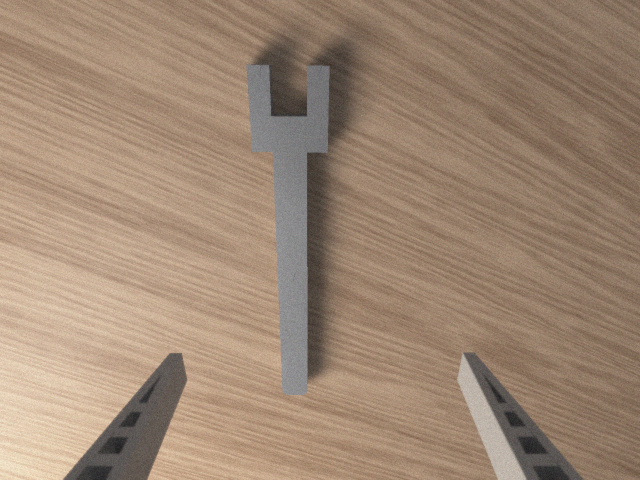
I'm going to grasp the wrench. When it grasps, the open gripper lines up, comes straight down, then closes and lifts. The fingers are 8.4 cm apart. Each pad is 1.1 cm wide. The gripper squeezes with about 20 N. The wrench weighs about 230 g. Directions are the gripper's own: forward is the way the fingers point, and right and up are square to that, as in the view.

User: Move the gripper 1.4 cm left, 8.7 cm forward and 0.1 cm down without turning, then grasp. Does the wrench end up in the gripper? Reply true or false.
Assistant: true

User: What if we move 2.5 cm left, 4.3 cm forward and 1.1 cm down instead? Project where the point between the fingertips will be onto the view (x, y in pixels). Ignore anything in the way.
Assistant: [262, 312]

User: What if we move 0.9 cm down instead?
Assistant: [322, 387]

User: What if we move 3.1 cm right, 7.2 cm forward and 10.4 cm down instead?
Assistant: [373, 411]

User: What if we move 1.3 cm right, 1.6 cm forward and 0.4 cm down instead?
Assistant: [358, 342]

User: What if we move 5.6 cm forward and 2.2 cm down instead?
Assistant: [321, 315]

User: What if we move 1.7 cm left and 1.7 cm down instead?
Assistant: [269, 406]

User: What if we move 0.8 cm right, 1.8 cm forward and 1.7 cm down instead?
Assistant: [343, 366]

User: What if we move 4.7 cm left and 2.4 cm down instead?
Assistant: [181, 420]
